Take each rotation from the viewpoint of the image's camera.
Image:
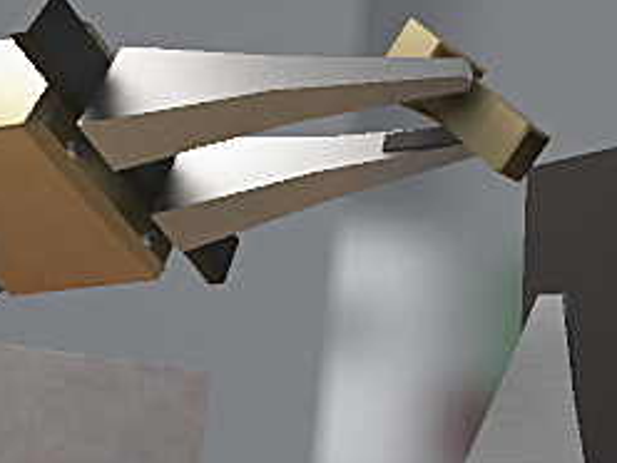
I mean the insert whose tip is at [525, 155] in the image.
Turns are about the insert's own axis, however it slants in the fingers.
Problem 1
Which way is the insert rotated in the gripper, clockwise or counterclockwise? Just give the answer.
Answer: counterclockwise
